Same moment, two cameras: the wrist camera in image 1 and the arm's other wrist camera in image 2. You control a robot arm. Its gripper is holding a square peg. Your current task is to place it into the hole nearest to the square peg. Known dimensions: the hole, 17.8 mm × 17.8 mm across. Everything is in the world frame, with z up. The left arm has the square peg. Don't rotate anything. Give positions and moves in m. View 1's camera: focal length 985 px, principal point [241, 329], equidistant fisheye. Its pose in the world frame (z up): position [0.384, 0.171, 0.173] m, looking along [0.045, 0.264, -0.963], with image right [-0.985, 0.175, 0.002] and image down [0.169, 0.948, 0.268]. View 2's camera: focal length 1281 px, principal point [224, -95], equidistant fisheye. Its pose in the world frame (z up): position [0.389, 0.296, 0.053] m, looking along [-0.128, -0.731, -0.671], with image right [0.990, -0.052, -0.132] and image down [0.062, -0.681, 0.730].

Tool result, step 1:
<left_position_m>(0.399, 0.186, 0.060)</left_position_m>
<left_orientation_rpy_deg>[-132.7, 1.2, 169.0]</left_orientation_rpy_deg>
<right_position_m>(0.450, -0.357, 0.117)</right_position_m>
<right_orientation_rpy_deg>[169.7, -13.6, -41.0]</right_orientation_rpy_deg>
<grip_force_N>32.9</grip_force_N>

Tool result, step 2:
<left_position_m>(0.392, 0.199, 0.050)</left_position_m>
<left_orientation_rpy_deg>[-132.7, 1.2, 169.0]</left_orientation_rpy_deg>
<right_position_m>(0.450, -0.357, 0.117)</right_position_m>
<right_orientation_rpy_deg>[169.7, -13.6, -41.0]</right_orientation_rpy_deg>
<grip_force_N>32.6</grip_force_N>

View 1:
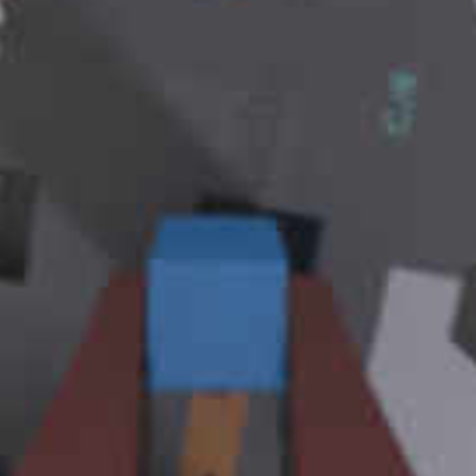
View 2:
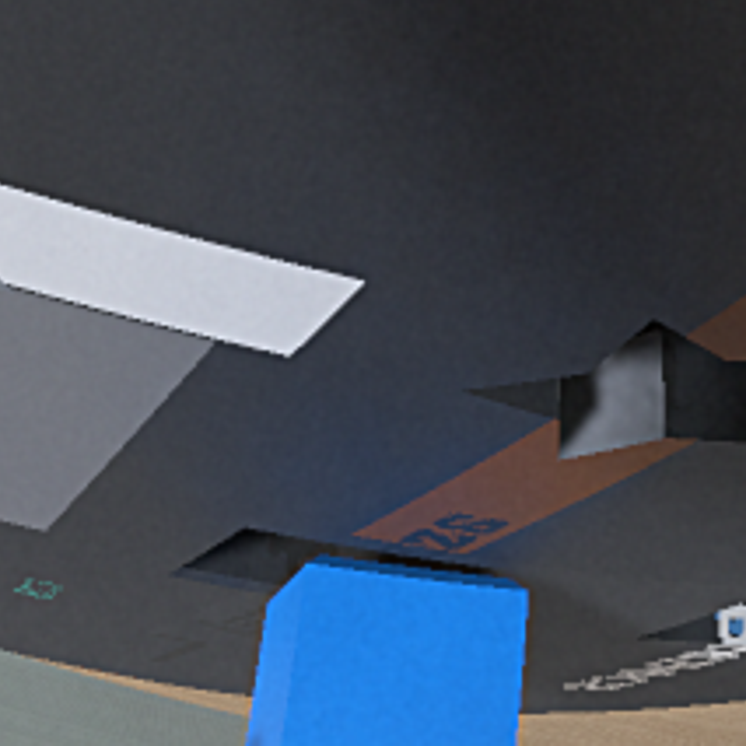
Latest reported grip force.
32.6 N
